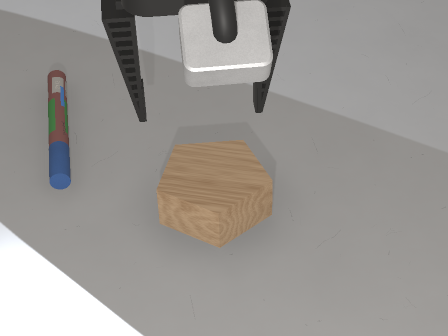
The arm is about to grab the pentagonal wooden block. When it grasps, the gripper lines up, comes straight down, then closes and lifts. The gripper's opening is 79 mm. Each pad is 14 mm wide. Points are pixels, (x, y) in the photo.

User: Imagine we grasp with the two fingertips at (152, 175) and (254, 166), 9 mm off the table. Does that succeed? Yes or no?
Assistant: Yes
